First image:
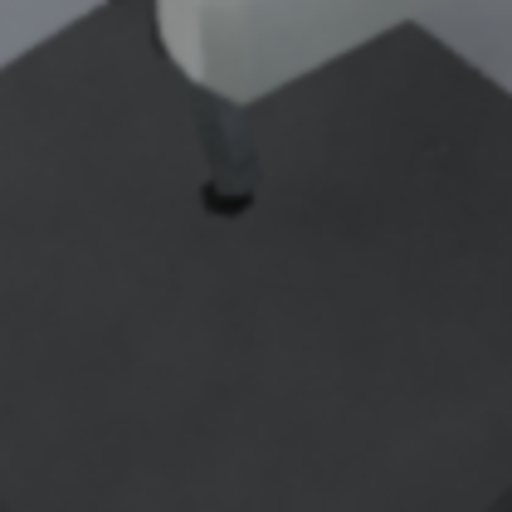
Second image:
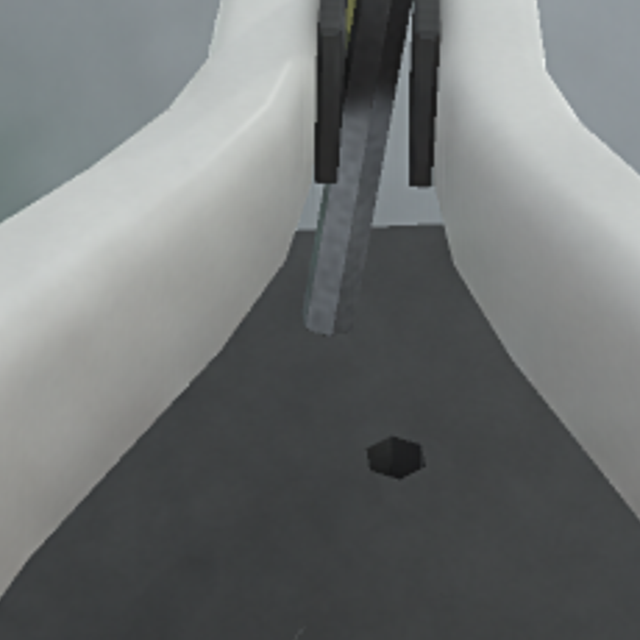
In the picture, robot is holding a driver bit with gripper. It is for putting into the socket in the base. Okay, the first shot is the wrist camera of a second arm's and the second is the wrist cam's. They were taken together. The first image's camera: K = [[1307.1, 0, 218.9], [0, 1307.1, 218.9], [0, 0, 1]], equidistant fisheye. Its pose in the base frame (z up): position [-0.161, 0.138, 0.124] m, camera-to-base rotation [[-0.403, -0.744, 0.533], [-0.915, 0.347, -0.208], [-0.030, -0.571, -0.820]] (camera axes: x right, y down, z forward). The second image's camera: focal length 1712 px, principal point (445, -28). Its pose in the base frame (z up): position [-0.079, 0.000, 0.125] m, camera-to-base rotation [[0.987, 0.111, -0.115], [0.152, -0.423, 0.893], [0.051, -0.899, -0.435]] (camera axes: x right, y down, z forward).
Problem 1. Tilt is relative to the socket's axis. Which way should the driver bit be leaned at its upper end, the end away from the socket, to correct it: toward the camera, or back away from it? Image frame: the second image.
Toward the camera

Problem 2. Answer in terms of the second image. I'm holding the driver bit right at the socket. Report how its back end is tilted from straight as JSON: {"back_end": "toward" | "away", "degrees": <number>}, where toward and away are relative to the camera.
{"back_end": "away", "degrees": 7}

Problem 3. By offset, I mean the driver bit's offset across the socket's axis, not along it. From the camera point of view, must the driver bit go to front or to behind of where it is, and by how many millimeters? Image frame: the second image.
To front, 3 mm

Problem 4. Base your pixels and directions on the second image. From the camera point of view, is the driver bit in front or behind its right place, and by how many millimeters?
Behind, 3 mm

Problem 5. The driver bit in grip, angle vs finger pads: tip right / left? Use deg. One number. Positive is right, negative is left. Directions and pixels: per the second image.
-7

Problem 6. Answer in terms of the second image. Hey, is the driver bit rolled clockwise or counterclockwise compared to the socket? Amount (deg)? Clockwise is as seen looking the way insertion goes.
3° counterclockwise
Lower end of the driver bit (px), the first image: (238, 178)
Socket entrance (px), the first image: (227, 195)
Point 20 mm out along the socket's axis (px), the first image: (221, 51)
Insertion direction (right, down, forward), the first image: [0.03, 0.57, 0.82]
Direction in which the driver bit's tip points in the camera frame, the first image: [0.20, 0.59, 0.78]
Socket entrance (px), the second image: (395, 457)
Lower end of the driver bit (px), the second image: (326, 324)
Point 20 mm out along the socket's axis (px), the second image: (405, 262)
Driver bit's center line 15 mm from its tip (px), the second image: (355, 161)
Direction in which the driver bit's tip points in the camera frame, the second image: [-0.18, 0.93, 0.31]
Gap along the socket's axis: 12 mm
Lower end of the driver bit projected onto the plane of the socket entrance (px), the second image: (323, 433)
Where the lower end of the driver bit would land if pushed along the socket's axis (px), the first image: (240, 254)

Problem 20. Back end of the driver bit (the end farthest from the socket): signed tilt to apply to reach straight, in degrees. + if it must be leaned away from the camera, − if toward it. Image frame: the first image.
-2°

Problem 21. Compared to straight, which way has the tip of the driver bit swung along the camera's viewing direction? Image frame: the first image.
Toward the camera
